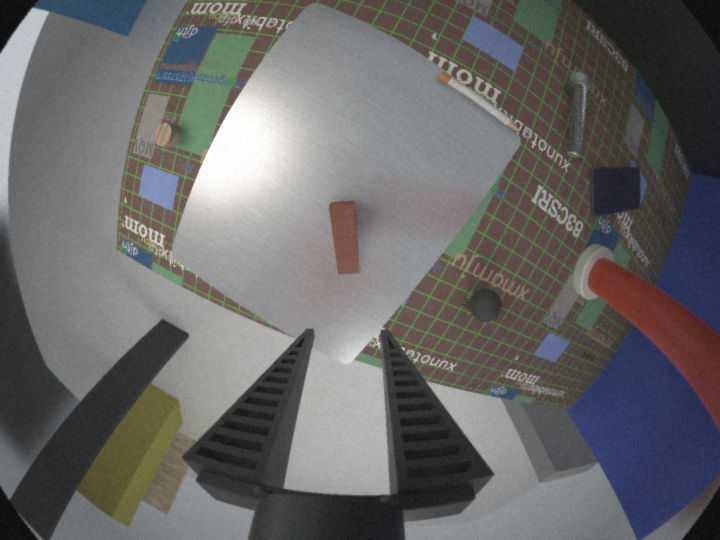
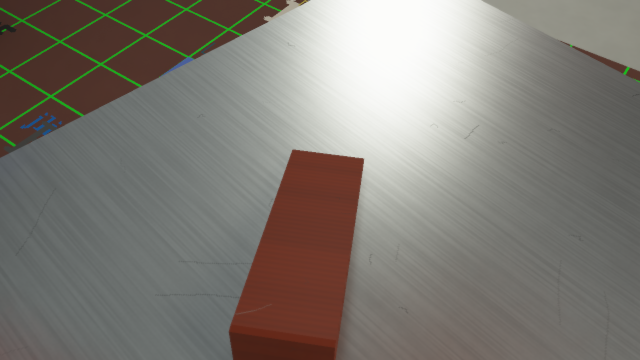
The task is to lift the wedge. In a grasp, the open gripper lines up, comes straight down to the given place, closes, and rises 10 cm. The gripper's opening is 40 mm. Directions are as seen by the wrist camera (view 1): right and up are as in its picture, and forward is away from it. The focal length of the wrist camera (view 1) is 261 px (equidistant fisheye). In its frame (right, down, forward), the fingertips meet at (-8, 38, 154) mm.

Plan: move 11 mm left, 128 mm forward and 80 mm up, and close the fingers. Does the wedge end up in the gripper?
Yes

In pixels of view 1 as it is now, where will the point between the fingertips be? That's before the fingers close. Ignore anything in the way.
(342, 231)

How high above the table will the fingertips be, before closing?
14 mm

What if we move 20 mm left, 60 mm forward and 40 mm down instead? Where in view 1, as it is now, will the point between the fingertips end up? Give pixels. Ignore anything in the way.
(328, 360)

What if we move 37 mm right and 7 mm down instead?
(408, 343)
